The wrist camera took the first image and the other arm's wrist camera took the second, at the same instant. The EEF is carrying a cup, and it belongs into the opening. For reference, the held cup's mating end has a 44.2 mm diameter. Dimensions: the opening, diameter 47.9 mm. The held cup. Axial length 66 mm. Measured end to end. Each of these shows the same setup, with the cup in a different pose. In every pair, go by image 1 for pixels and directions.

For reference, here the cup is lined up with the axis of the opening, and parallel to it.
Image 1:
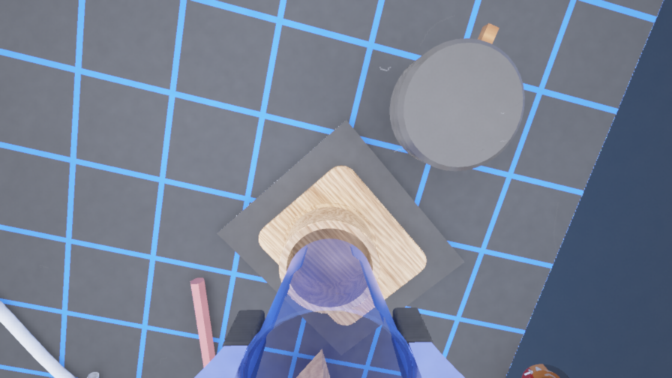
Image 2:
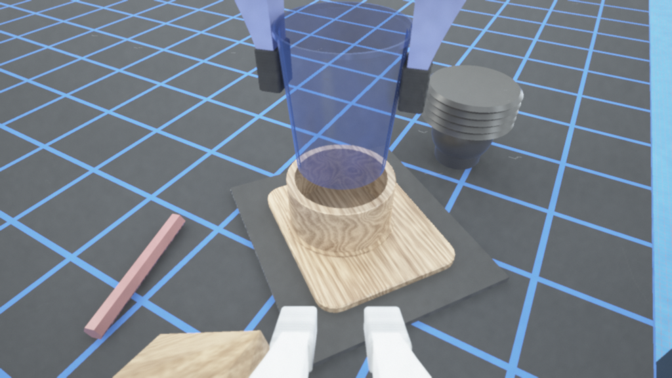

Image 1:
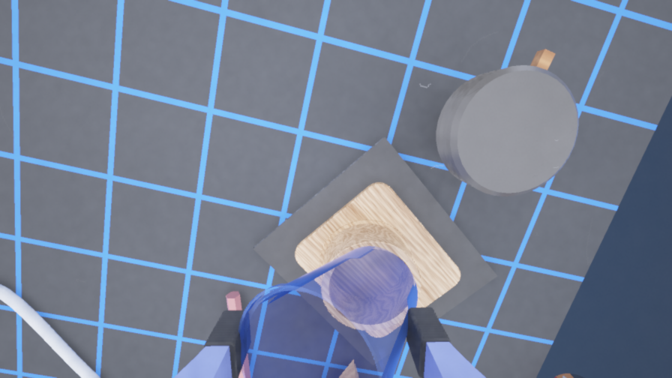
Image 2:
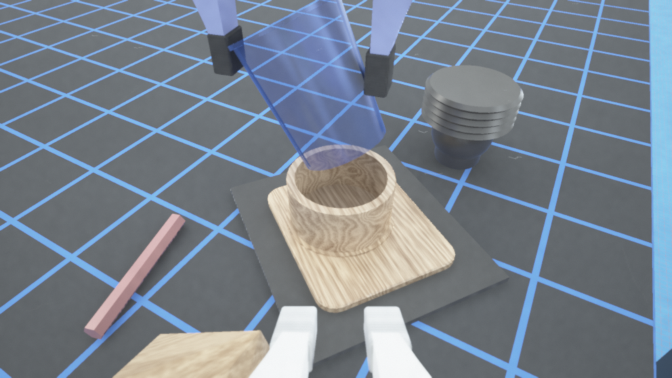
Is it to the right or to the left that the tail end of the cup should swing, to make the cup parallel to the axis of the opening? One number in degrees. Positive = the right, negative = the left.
+26
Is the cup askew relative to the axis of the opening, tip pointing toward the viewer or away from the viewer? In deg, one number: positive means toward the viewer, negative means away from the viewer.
-14
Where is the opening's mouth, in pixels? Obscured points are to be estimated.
(371, 288)
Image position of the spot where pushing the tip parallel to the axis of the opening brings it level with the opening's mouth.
(371, 275)
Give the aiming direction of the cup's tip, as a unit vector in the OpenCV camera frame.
[0.45, -0.10, 0.89]
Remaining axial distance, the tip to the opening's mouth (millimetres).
12.7 mm

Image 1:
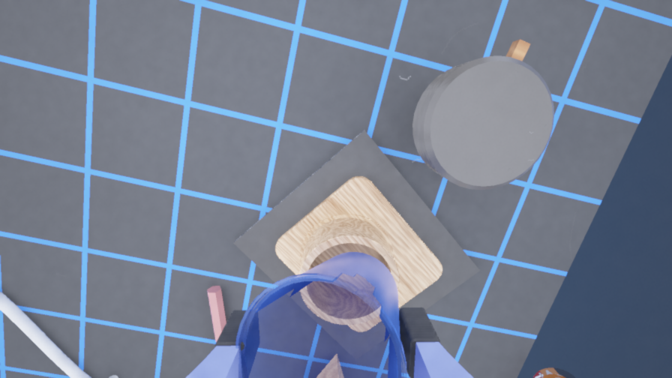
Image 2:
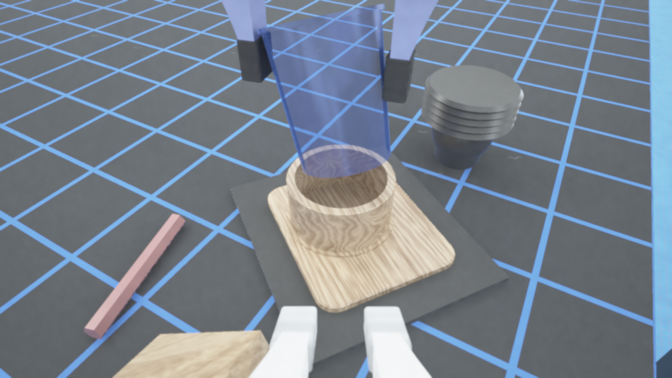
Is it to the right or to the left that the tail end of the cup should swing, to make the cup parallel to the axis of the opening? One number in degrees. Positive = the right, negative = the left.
+14
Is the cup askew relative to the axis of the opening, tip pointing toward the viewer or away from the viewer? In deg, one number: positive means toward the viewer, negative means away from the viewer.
-17
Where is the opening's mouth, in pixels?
(349, 282)
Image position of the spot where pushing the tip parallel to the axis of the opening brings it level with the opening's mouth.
(353, 282)
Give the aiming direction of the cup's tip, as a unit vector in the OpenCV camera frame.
[0.24, 0.01, 0.97]
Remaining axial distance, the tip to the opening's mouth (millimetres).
10.8 mm

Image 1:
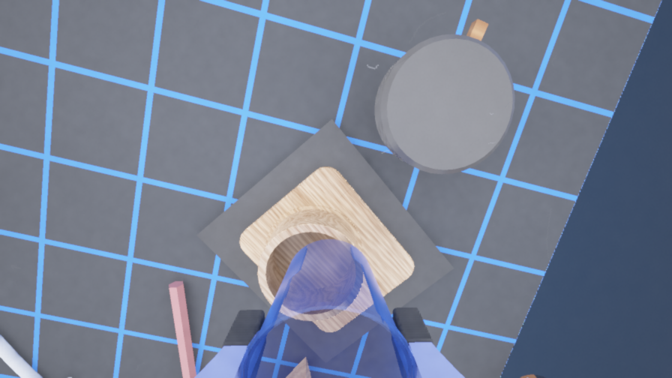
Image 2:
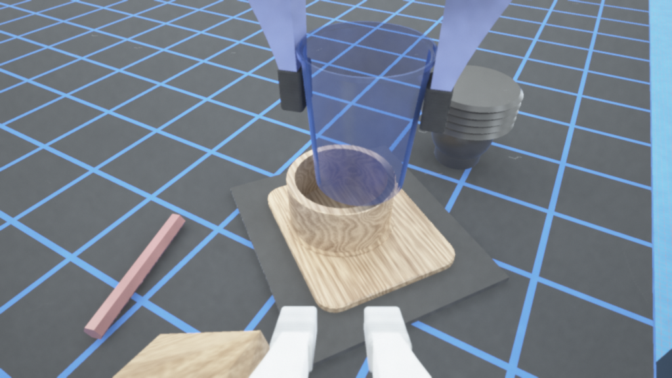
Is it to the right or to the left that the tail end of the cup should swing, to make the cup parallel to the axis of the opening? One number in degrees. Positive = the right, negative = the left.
0
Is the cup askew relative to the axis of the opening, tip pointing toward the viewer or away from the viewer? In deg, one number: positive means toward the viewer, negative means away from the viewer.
0
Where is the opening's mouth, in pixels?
(311, 274)
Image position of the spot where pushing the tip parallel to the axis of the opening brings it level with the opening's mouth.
(329, 276)
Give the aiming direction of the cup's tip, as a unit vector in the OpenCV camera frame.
[-0.03, -0.21, 0.98]
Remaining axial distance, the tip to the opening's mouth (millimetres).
3.0 mm

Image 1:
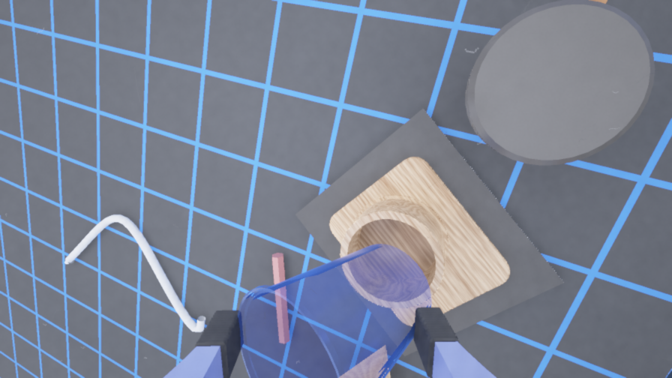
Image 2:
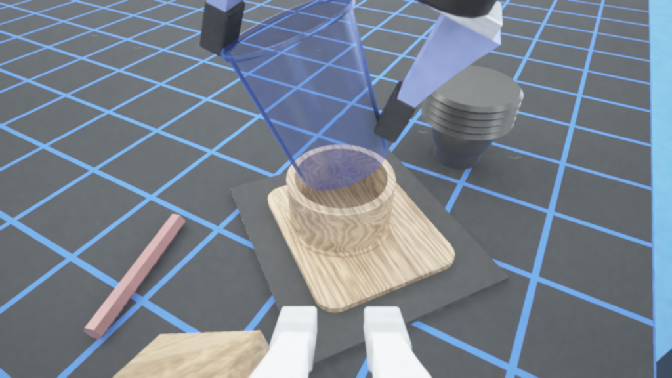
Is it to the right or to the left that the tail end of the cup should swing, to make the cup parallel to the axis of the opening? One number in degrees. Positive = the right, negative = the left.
+20
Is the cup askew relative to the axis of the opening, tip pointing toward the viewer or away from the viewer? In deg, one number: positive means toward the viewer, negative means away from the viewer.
+6
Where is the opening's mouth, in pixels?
(389, 261)
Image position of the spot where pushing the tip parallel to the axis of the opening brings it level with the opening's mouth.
(394, 273)
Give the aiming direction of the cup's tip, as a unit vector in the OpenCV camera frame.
[0.65, -0.17, 0.74]
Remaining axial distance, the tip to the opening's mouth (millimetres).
15.1 mm

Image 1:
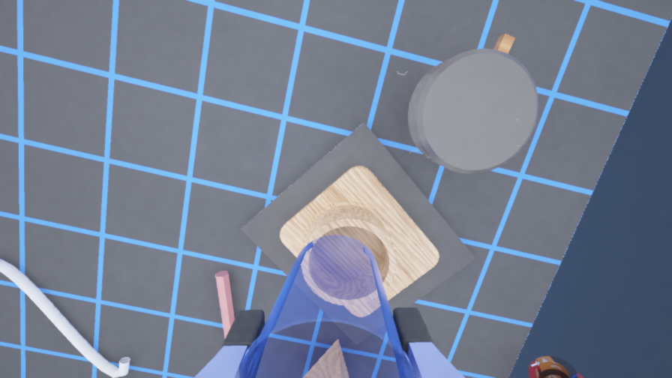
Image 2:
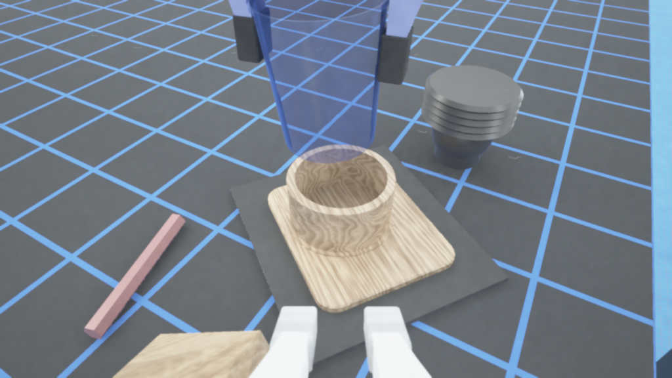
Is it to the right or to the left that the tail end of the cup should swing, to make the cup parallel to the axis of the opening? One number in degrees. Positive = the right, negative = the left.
+3
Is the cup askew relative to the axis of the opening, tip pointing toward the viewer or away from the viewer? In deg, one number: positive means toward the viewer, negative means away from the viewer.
+3
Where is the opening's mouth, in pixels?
(348, 264)
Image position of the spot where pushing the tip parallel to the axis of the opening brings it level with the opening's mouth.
(336, 255)
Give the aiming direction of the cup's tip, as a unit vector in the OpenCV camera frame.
[0.03, -0.29, 0.96]
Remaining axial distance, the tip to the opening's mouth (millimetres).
20.5 mm
